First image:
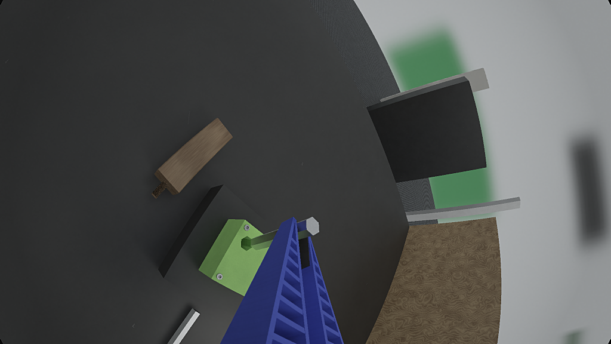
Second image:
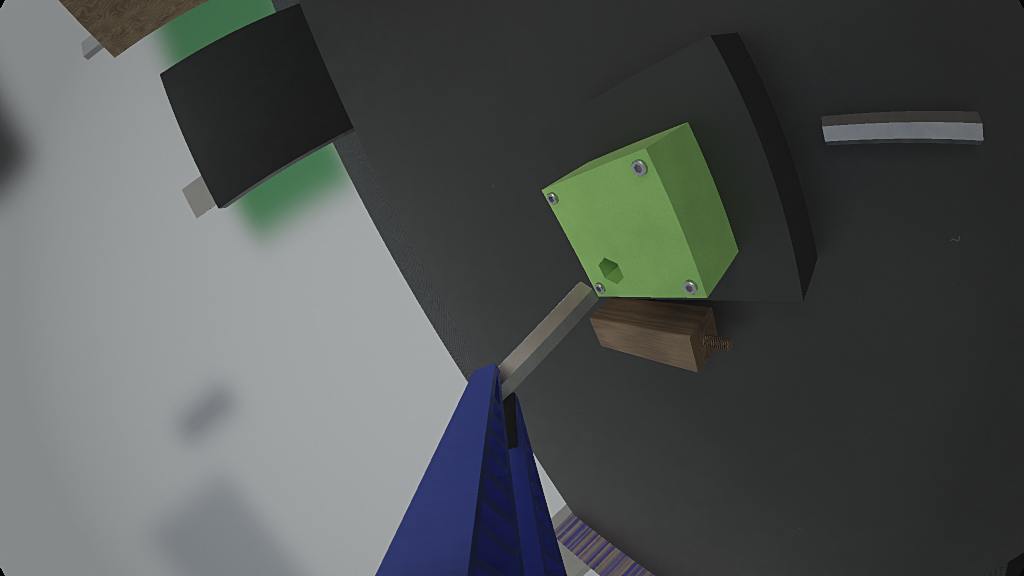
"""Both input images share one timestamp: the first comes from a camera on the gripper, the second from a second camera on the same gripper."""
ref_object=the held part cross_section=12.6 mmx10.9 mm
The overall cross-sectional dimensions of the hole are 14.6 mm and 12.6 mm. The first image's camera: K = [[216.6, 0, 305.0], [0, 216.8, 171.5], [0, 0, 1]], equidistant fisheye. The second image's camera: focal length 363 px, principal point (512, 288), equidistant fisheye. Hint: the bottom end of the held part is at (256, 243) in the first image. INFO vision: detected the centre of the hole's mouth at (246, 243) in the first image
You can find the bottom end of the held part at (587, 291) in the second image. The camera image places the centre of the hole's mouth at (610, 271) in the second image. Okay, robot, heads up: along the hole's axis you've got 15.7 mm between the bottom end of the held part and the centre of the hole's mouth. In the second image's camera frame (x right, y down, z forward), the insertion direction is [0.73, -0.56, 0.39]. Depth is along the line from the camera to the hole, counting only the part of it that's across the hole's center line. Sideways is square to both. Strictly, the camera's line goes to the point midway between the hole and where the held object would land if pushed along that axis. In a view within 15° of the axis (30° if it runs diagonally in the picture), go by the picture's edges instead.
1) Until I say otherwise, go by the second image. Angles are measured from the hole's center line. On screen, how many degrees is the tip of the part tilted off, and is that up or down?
5°, up
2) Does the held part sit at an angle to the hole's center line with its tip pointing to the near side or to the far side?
near side
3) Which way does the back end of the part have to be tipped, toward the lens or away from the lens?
Toward the lens
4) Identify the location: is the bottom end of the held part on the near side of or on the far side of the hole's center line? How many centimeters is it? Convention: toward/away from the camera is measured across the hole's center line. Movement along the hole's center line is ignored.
0.16 cm to the far side
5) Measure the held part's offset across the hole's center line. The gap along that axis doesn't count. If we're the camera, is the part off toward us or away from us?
away from us
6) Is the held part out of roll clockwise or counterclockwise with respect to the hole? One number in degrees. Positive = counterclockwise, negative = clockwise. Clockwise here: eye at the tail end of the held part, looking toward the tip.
-8
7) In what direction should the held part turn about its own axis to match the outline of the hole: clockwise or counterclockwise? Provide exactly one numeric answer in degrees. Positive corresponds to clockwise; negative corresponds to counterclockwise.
-8
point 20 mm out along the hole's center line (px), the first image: (258, 245)
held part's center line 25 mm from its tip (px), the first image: (271, 239)
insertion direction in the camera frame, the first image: [-0.72, 0.16, 0.67]
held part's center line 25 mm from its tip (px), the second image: (549, 332)
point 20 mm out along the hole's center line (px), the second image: (583, 296)
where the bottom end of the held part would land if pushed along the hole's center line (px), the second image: (609, 272)
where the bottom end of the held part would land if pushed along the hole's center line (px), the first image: (247, 241)
